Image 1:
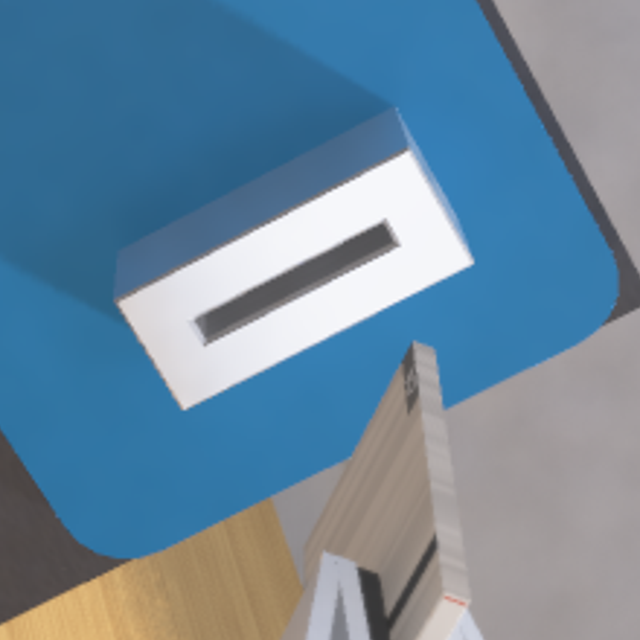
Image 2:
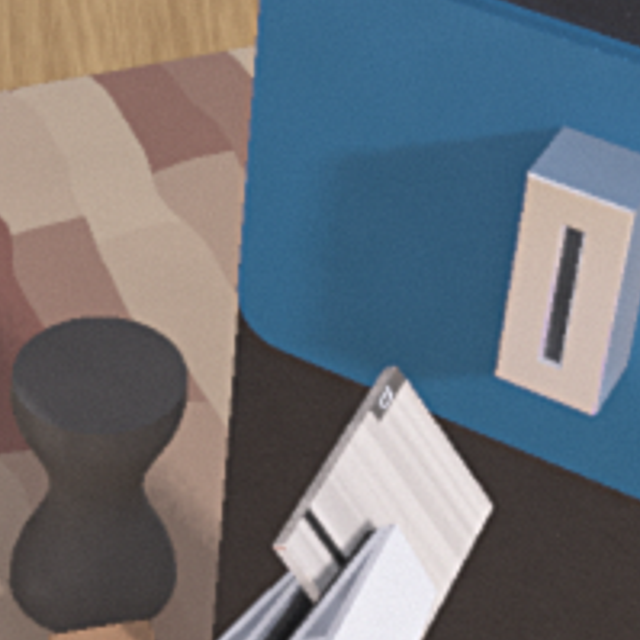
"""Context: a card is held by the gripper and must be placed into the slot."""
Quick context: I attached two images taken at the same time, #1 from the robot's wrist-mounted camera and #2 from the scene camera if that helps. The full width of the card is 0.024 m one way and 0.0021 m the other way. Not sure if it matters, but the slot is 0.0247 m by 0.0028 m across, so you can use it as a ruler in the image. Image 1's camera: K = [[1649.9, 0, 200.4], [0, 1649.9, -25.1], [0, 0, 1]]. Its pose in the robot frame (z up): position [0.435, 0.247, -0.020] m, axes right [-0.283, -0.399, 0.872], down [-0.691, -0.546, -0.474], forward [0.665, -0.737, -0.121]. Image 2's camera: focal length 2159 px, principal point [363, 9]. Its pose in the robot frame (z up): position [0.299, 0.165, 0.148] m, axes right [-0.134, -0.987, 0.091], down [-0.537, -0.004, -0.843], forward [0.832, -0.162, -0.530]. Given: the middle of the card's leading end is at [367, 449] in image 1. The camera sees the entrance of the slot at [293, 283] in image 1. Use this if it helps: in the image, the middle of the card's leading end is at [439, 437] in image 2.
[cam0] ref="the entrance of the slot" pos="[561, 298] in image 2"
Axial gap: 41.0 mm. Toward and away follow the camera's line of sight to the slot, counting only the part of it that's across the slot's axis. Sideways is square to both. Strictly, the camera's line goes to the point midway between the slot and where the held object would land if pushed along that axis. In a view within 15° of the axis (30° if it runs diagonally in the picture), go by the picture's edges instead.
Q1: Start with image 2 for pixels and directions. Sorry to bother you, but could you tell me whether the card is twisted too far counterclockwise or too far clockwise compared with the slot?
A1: Counterclockwise

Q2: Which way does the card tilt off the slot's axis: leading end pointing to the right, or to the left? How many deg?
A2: left, 4.2°

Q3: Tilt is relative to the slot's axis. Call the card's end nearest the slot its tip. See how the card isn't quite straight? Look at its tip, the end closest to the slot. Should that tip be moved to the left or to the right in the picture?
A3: Right

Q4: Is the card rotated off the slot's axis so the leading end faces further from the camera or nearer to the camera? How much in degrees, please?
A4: nearer, 4.2°

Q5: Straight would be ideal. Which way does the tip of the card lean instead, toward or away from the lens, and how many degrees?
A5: Toward the lens, 4.2°

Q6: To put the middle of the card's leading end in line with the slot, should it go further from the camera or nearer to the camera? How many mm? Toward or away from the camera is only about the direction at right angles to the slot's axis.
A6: further, 4.6 mm

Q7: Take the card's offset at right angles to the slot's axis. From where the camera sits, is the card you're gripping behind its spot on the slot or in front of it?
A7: In front
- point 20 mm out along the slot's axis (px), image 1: [305, 368]
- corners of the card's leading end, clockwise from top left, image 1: [412, 339], [434, 347], [324, 553], [303, 546]
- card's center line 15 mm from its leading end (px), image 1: [374, 562]
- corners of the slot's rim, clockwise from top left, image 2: [564, 227], [582, 234], [558, 366], [541, 359]
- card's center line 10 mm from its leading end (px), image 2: [408, 491]
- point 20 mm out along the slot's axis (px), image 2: [505, 377]
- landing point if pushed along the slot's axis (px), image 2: [560, 268]
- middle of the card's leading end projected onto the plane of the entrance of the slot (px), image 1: [330, 256]
